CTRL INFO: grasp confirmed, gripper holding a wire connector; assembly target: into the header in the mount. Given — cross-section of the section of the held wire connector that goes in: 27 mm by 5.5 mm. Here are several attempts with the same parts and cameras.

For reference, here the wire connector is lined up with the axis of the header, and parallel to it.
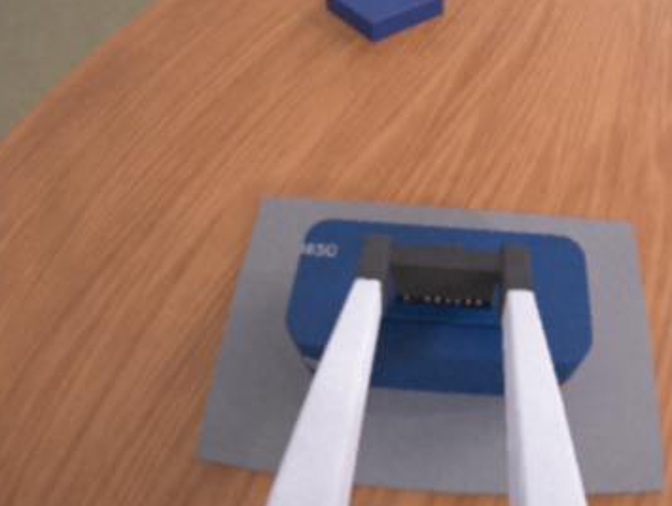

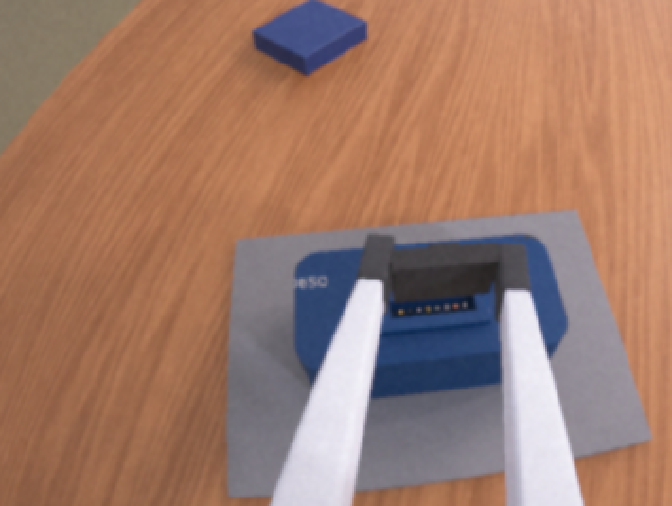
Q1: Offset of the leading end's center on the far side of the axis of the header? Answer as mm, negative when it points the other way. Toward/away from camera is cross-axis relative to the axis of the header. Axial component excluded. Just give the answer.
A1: -7.2

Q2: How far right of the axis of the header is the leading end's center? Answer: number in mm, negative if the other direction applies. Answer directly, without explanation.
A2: +1.9

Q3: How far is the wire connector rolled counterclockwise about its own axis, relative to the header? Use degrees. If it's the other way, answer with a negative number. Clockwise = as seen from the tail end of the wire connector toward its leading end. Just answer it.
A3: +1
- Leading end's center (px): (440, 290)

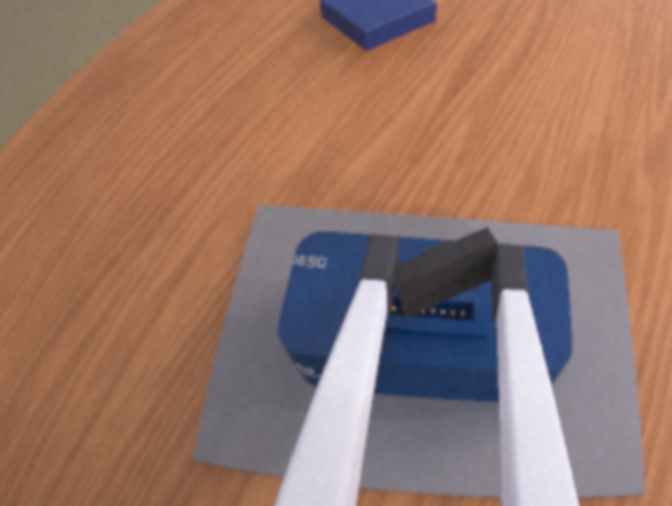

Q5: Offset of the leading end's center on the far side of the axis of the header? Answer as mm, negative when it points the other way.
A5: -0.4

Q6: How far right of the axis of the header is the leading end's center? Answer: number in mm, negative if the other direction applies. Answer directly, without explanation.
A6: +5.7

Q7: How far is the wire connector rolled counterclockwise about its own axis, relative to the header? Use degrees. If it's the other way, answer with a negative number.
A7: +28
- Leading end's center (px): (448, 290)
